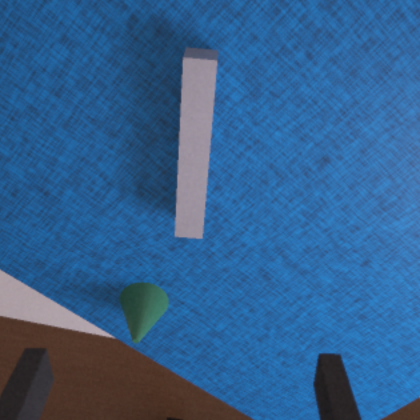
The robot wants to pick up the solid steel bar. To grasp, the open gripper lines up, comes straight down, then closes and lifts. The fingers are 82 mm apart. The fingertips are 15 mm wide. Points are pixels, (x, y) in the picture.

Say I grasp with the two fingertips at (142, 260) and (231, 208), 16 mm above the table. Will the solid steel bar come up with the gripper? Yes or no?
No
